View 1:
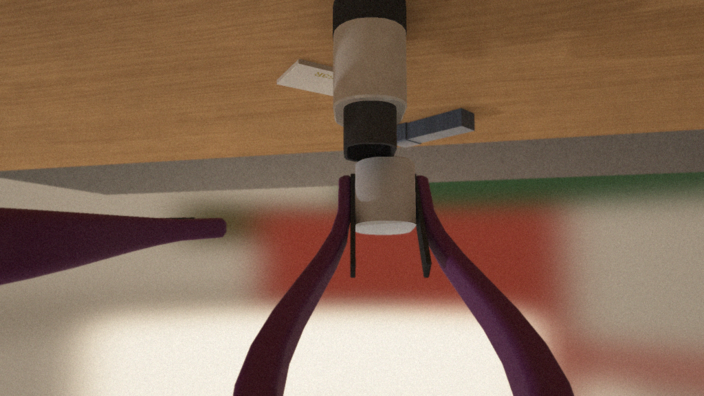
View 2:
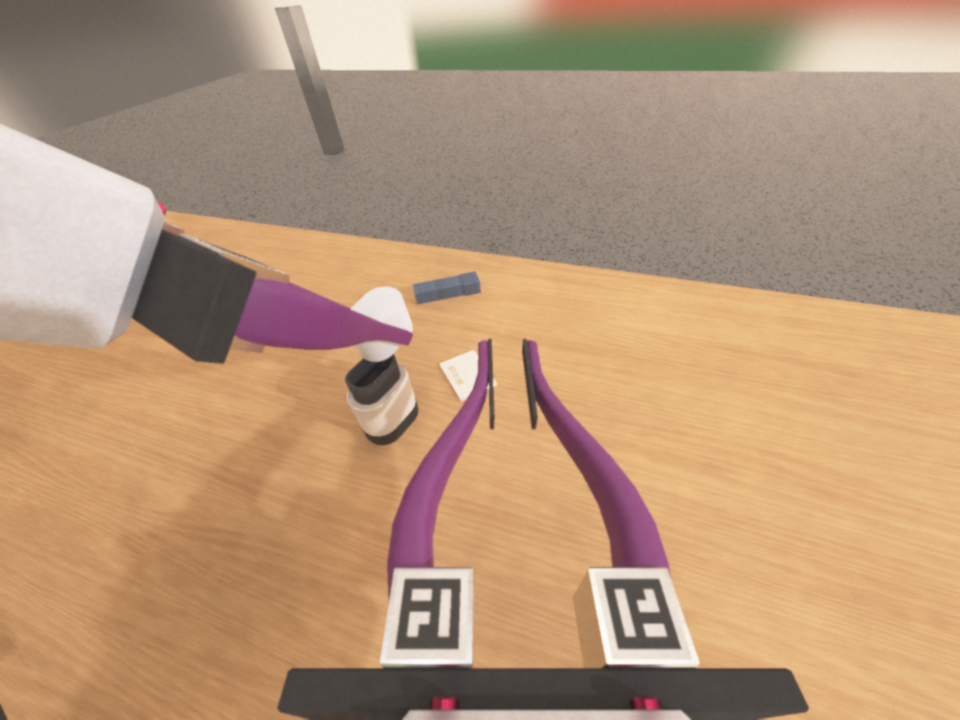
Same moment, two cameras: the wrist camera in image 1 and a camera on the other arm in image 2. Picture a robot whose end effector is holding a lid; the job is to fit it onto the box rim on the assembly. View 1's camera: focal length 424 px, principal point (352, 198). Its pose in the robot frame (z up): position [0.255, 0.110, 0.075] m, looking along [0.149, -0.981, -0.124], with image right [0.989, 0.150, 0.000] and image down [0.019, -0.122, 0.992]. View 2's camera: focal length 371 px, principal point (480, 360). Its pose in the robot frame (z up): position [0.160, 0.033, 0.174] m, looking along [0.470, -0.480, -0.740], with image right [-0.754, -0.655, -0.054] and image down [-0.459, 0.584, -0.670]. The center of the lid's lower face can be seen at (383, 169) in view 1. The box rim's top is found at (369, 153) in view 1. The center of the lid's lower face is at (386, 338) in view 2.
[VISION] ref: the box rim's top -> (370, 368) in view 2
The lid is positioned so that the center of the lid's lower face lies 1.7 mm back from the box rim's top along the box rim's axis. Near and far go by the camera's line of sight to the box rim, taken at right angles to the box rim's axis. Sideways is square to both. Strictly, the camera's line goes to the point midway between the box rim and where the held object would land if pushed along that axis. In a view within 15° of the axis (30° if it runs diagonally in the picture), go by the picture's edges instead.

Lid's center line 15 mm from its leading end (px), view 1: (384, 211)
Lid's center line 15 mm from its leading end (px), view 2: (376, 317)
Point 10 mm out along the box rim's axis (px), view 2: (364, 353)
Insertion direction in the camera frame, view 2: [0.05, 0.67, 0.74]
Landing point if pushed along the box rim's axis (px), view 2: (387, 340)
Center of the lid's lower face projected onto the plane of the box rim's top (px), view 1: (383, 164)
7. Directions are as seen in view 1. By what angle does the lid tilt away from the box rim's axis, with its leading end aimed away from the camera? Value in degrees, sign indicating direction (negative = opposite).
6
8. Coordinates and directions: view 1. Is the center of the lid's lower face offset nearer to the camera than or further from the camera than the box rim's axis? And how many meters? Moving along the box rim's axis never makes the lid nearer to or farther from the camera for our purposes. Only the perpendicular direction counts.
0.018 m further
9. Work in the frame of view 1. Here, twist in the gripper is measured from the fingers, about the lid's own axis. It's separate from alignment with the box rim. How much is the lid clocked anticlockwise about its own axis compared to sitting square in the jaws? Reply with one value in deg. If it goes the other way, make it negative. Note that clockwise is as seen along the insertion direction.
0
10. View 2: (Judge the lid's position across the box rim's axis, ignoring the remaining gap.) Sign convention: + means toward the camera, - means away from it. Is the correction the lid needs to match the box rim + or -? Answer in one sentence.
The correction is +.
